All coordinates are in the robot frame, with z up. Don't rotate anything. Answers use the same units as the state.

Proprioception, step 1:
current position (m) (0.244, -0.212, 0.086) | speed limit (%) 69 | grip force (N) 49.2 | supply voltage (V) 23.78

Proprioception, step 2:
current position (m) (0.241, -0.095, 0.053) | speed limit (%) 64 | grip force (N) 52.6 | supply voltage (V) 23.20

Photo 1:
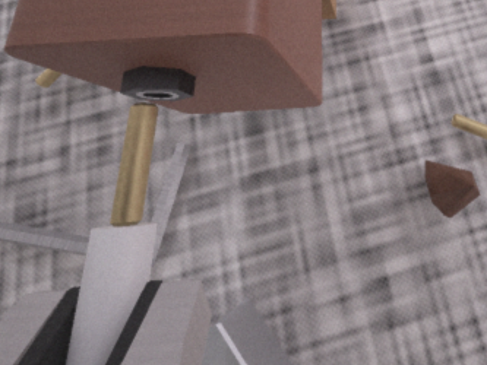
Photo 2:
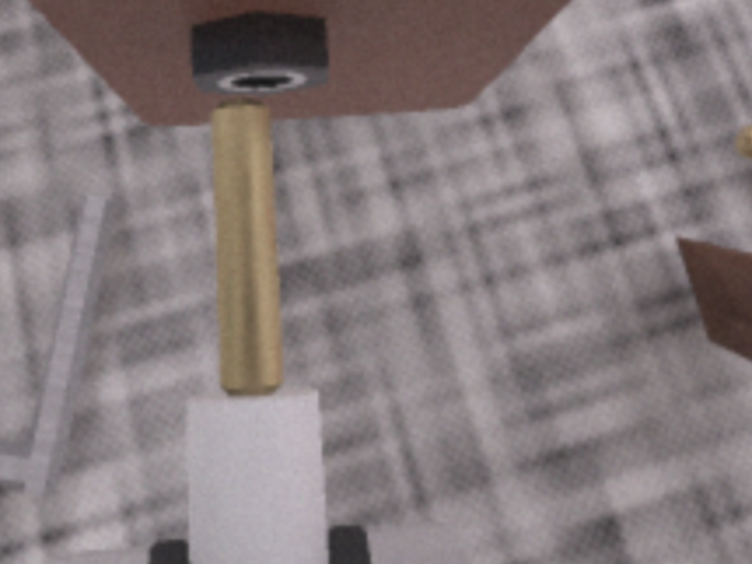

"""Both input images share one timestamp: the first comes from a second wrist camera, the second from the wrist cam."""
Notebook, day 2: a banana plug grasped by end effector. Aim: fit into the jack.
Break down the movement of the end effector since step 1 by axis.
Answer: (-0.003, 0.117, -0.033)
